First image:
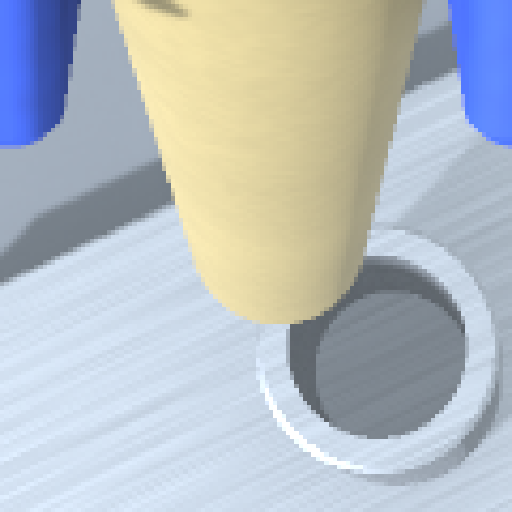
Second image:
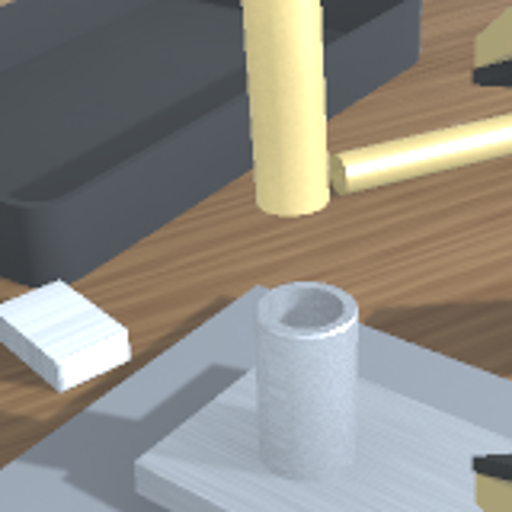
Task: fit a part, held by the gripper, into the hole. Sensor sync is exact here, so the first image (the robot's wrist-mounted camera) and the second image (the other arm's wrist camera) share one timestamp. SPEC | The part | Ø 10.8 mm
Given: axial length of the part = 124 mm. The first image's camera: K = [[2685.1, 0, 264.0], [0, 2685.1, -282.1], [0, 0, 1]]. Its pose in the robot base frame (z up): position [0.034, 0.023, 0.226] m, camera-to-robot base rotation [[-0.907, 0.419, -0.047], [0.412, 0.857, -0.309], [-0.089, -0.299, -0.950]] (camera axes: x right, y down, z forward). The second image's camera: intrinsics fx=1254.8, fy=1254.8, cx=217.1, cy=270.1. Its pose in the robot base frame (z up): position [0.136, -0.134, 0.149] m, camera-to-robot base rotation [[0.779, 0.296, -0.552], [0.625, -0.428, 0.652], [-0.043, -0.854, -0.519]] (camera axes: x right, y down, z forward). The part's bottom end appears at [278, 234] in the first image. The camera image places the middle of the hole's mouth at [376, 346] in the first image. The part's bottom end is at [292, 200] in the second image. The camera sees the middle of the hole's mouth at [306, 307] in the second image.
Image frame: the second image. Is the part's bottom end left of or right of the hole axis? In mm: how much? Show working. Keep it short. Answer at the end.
Tip at [292, 200], hole at [306, 307]
Gap along the axis ≈ 23.4 mm
Pushed straight in, it lands at [294, 330]
Its miss has a component of 11.7 px left
Scale that way ≈ 6.23 px/mm
Offset = 11.7 / 6.23 = 1.9 mm
So: 1.9 mm left

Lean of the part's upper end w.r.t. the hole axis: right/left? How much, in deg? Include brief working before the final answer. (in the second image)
Tip at [292, 200]
20 mm back along its center line: [285, 71]
If it were straight, that would be at [291, 75]
The difference has a component of 5.8 px left
At about 7.09 px/mm, that's 5.8 / 7.09 = 0.8 mm
Its upper end leans asin(0.8 / 20) = 2° that way, so its tip points right
So: 2° left

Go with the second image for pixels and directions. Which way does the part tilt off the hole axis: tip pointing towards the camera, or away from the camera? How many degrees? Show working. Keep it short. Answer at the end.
If it were straight, the part would be seen about 62° from end-on
It's seen about 66° from end-on
Its upper end leans 66 - 62 = 4° away from the camera, so its tip points towards the camera
So: 4° towards

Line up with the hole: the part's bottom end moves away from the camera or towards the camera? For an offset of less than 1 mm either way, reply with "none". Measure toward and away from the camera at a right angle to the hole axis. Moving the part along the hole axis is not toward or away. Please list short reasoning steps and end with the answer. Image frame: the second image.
Tip at [292, 200], hole at [306, 307]
Gap along the axis ≈ 23.4 mm
Pushed straight in, it lands at [294, 330]
Its miss has a component of 22.8 px towards the camera
Scale that way ≈ 3.44 px/mm
Offset = 22.8 / 3.44 = 6.6 mm
So: away
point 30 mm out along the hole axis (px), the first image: [351, 306]
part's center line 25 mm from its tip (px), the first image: [276, 178]
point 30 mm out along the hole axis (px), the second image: [304, 140]
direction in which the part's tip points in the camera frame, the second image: [0.08, 0.89, 0.46]
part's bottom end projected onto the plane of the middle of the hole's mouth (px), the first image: [306, 274]

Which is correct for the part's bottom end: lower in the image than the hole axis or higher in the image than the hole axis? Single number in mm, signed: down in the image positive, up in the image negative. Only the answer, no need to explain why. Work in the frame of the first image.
-4.9

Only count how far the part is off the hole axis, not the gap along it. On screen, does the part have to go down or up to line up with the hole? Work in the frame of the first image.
Down
